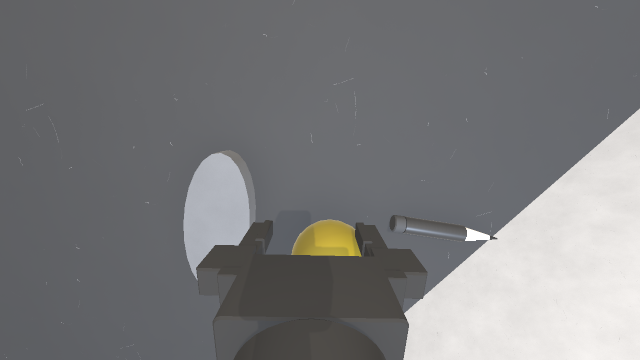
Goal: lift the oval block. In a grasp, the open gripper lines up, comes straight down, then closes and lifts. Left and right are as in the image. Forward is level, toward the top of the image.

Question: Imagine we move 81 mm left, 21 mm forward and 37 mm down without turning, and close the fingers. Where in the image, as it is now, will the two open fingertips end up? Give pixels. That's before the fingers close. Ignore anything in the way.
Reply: (188, 187) and (258, 189)

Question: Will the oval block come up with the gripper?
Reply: Yes
